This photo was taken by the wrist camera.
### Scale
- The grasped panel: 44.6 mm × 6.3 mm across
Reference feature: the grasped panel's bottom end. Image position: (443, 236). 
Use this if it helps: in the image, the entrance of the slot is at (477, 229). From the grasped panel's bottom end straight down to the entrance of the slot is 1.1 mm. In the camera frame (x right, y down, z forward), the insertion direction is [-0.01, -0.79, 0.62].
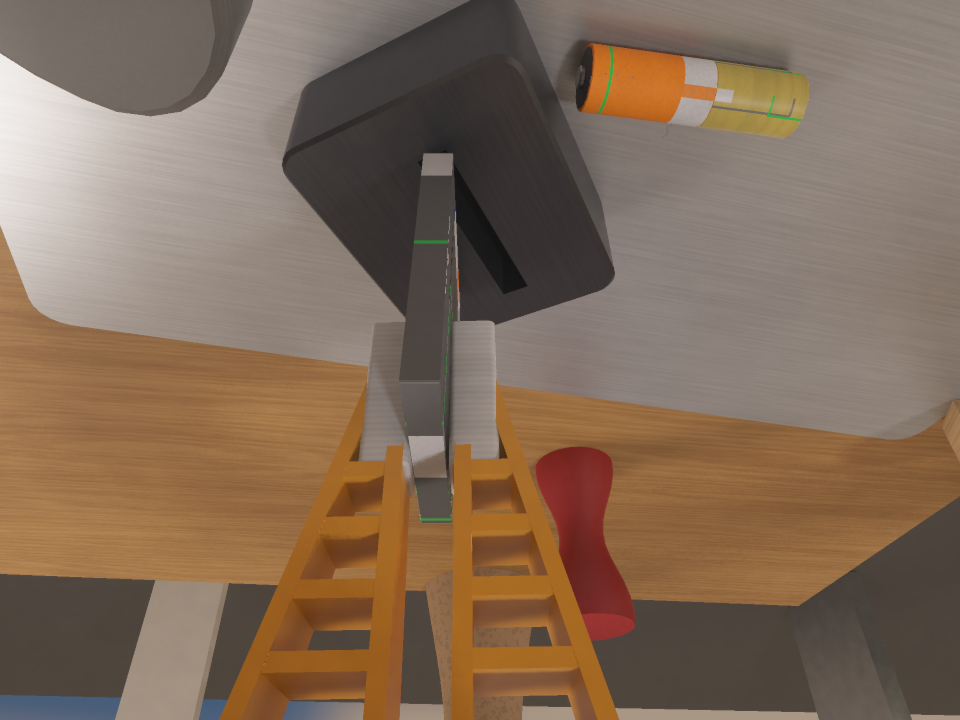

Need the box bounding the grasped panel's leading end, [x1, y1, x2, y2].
[423, 152, 459, 304]
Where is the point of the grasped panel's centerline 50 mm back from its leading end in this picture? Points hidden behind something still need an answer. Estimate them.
(432, 404)
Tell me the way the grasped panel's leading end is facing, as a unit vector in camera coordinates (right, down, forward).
[0.01, -0.76, 0.65]
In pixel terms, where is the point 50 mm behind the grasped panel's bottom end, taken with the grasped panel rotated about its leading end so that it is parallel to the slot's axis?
(437, 411)
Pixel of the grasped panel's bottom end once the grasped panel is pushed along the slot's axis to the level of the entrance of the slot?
(443, 233)
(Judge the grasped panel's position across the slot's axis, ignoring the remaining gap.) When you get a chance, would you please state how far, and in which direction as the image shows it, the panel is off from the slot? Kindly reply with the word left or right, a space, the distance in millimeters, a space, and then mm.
left 8.1 mm
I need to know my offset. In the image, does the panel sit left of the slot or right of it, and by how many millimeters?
Left of it, 8.1 mm
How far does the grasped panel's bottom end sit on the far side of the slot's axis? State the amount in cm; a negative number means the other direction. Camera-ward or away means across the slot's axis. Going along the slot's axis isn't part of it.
0.14
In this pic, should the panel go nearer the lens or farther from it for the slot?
Nearer
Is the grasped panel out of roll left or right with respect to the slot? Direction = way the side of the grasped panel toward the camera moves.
right
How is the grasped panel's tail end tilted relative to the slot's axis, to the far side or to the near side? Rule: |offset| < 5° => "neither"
neither
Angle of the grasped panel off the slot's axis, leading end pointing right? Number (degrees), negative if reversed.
1
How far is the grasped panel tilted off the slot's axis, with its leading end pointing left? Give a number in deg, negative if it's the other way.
-1
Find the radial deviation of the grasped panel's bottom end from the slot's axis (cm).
0.82 cm
